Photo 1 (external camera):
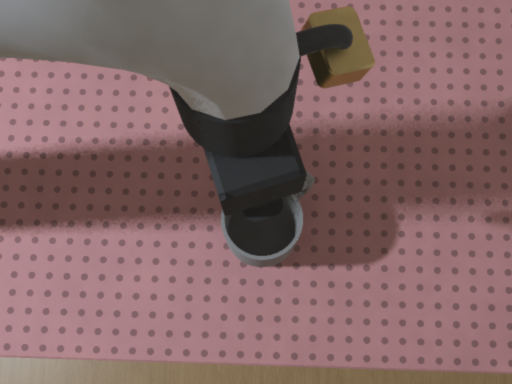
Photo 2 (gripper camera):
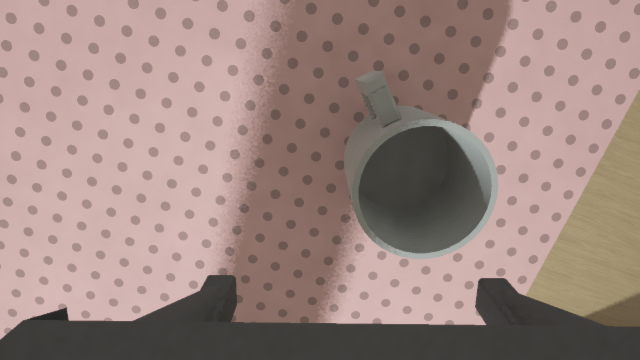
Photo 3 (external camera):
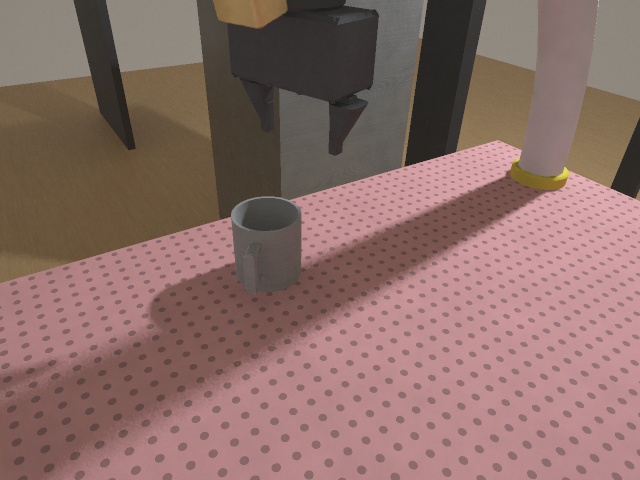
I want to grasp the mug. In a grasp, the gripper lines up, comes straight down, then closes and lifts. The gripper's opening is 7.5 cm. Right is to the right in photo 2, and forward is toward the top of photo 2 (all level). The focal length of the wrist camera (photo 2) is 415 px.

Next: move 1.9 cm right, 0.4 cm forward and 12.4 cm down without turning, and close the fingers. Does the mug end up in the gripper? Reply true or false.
true
